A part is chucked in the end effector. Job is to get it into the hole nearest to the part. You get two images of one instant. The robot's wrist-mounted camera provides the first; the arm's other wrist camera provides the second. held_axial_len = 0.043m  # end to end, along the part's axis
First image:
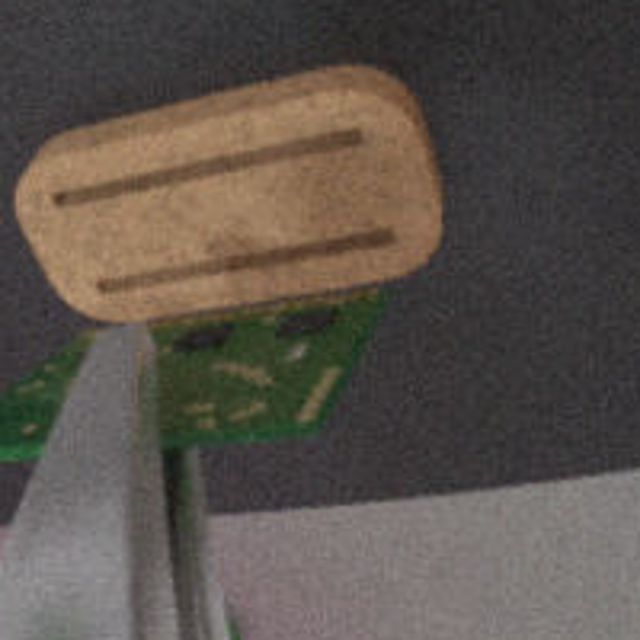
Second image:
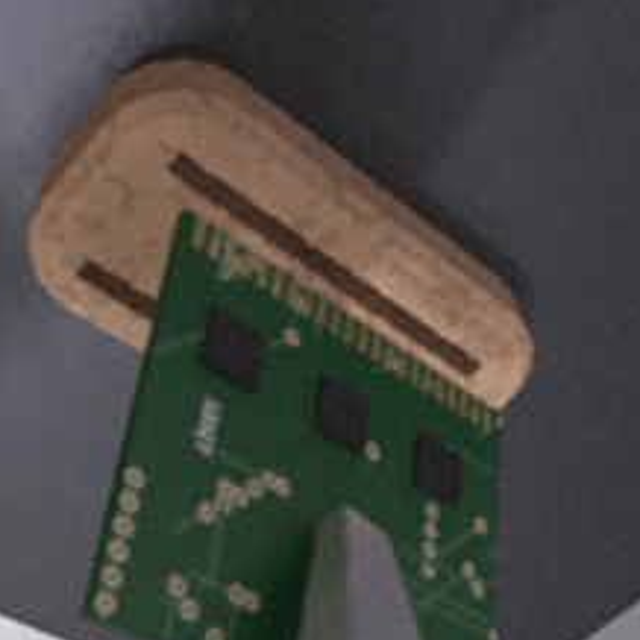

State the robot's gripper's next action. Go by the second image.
Tilt the part's tail end 16 deg right and 14 deg to the near side, pivoting on its leading end. Shift the part 0.7 mm left and 1.0 mm to the far side. Then guide it straight in.
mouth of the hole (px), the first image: (237, 264)
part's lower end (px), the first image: (228, 315)
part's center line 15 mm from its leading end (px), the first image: (192, 352)
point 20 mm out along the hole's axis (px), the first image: (211, 353)
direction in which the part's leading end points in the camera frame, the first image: [0.36, -0.26, 0.90]
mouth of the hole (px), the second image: (338, 276)
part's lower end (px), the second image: (355, 321)
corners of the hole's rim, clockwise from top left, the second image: (179, 152), (483, 365), (468, 378), (164, 170)
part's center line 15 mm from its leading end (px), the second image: (341, 438)
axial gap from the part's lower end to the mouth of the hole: 10.7 mm
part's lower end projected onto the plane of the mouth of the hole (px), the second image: (342, 268)
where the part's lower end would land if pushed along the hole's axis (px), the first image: (241, 270)
